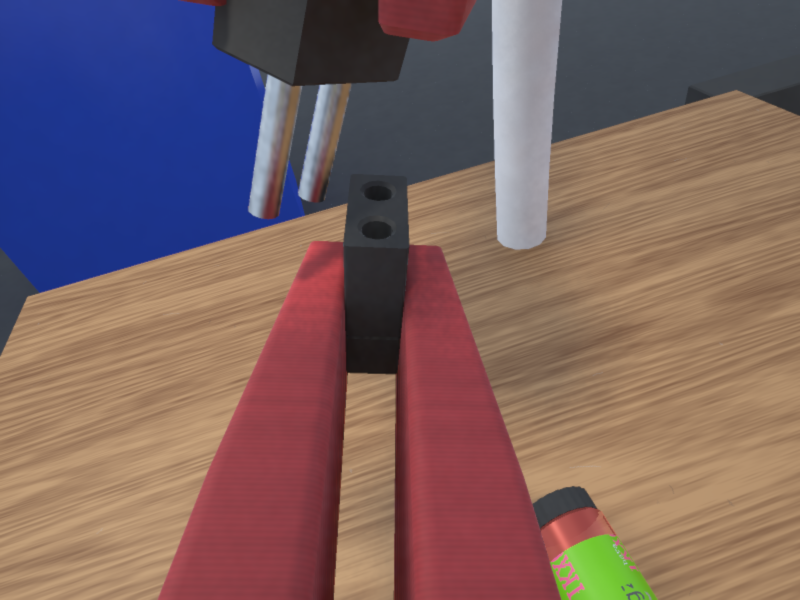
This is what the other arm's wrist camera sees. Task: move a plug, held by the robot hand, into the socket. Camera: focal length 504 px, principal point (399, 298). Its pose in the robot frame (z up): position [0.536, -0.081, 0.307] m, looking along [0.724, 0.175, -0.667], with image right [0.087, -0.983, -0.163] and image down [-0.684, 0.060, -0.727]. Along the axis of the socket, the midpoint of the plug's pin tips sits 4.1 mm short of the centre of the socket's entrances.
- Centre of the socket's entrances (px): (377, 208)
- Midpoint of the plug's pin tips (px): (288, 203)
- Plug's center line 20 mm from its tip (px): (326, 5)
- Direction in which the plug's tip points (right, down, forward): [-0.29, 0.79, 0.54]
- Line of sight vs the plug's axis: 63.9°
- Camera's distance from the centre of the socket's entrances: 6.5 cm
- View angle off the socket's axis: 55.3°
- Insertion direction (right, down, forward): [-0.06, 0.71, 0.70]
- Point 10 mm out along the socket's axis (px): (380, 133)
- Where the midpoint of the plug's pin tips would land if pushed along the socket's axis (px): (292, 232)
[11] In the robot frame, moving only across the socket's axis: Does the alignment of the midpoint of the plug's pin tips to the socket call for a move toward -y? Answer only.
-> Yes
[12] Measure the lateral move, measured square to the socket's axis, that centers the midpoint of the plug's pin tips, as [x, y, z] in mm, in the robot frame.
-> [6.8, -9.1, -2.0]
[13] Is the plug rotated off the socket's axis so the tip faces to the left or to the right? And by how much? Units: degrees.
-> Left, 14.4°
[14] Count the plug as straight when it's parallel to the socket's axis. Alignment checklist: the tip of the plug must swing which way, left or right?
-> right
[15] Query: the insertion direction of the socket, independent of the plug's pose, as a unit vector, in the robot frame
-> [0.02, 0.22, -0.97]
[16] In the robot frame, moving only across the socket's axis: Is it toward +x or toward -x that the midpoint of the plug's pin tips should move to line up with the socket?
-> +x
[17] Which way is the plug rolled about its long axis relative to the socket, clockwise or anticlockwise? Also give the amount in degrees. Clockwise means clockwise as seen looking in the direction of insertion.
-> Clockwise, 33.3°
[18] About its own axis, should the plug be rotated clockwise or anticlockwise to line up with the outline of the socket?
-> Anticlockwise
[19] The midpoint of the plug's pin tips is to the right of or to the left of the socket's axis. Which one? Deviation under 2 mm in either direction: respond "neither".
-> Left
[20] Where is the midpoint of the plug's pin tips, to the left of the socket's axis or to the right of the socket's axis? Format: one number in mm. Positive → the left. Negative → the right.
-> 10.4
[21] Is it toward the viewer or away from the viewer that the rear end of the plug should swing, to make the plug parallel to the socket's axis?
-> Toward
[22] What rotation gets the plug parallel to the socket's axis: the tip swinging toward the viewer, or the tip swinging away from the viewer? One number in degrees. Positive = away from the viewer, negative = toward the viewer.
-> 8.6
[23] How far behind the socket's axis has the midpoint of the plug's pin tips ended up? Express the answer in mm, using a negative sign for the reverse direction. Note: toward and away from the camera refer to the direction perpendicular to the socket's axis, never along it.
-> -4.8
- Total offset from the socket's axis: 11.5 mm
